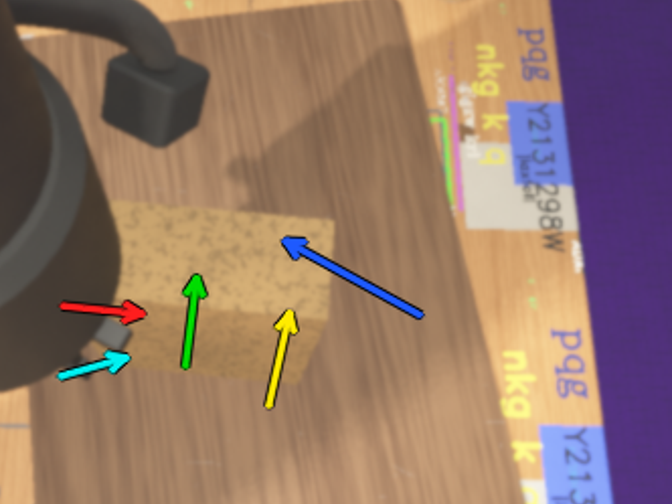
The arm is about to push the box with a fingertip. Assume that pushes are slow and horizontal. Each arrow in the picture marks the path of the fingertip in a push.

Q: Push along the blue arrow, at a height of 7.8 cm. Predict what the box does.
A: It slides, and turns counterclockwise by about 15° (seen from above).

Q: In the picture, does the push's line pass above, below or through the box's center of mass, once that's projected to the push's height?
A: Above it

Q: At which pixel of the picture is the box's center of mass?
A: [202, 304]

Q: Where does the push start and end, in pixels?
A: From [419, 315] to [285, 241]
